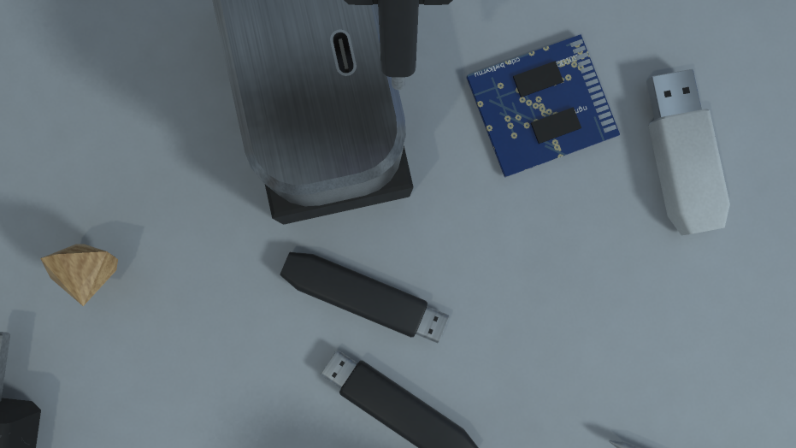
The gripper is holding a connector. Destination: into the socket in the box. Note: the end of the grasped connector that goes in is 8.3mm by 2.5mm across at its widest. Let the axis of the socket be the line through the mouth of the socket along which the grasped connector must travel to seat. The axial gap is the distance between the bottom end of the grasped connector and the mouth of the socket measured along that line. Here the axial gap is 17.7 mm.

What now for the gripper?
Tilt the connector's rear end 12 degrees toward the camera, pivoting on its lower end. Twist it 13 degrees counterclockwise, as seen from its rear end. Move the connector 10.8 mm left and 9.2 mm away from the camera. Then guide it straight in.
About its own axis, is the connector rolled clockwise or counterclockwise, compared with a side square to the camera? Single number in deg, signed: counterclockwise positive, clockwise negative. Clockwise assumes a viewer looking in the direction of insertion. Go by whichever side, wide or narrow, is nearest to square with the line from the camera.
0
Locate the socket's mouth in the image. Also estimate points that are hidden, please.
(343, 52)
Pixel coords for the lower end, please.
(398, 70)
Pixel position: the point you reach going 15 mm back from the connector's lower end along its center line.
(398, 27)
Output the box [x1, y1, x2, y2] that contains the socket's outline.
[332, 32, 353, 73]
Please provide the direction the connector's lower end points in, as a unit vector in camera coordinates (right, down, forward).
[0.00, 0.27, 0.96]
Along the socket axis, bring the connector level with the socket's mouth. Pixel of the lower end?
(395, 94)
